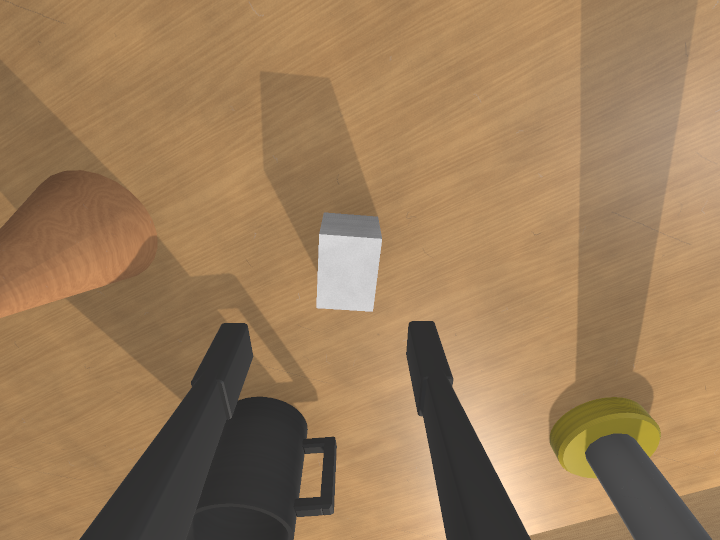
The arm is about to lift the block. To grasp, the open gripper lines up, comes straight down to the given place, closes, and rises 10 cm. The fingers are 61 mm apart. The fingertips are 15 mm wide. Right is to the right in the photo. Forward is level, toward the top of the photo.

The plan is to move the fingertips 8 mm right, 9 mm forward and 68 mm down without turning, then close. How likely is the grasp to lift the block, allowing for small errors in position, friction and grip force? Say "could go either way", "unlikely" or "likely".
unlikely
